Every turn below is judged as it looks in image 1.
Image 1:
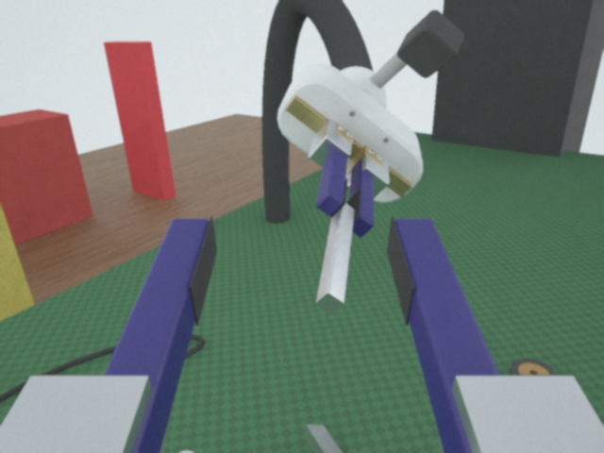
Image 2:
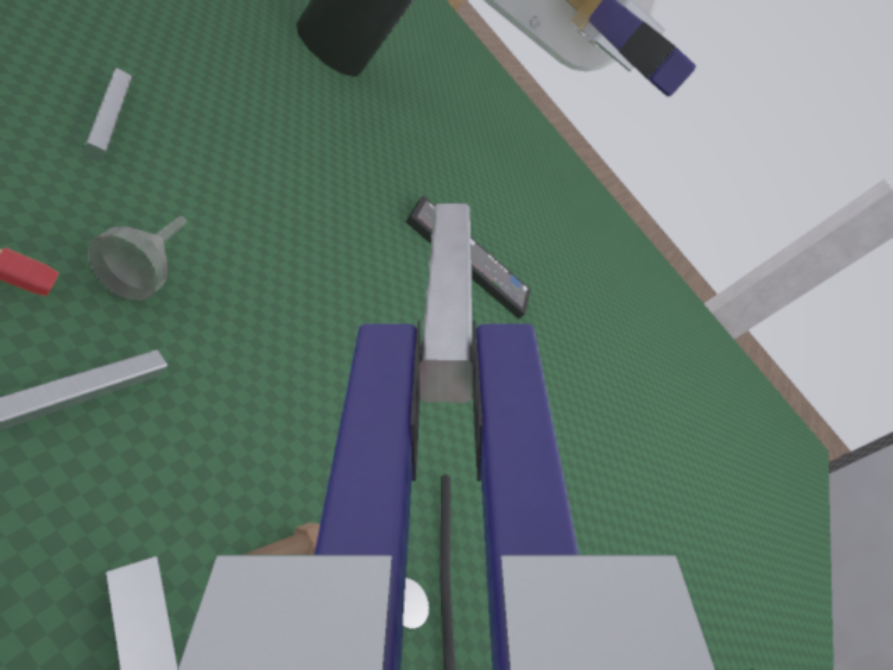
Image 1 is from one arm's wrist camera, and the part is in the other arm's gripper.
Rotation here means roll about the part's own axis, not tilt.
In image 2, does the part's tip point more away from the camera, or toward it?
Away

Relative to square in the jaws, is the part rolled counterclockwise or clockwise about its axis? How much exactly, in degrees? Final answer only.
0°
